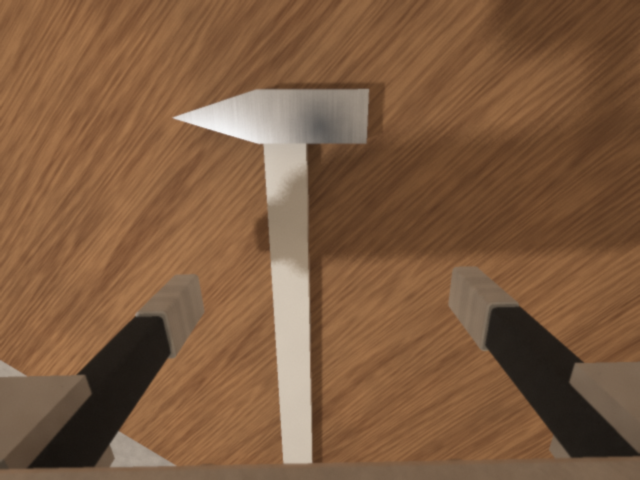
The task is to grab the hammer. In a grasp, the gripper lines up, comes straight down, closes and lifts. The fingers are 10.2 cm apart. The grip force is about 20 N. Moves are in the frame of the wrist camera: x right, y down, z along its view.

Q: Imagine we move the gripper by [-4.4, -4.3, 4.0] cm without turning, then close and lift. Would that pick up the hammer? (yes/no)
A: yes

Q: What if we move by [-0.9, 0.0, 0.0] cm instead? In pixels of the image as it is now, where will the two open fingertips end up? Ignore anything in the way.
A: [180, 293] and [427, 287]

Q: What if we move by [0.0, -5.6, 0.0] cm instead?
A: [201, 158] and [449, 149]

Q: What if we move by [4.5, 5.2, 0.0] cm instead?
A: [311, 419] and [560, 414]

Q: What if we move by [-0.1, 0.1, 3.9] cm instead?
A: [227, 283] and [417, 278]
